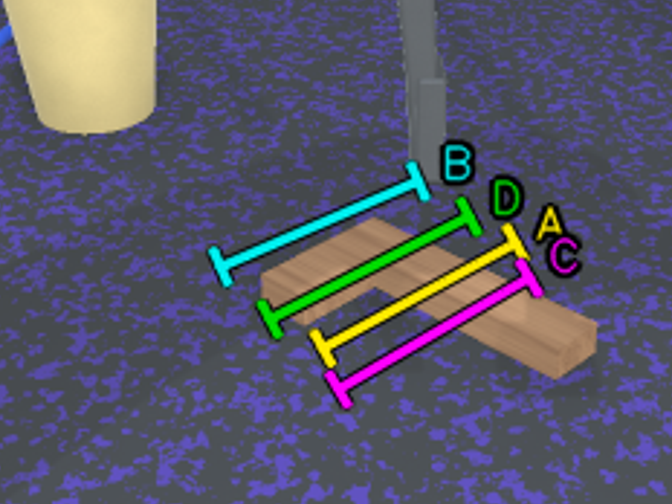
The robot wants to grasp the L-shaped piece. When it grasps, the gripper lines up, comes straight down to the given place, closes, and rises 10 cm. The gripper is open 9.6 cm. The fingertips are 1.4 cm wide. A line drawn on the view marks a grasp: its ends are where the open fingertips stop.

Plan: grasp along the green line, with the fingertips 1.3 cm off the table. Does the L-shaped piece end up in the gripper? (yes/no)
no
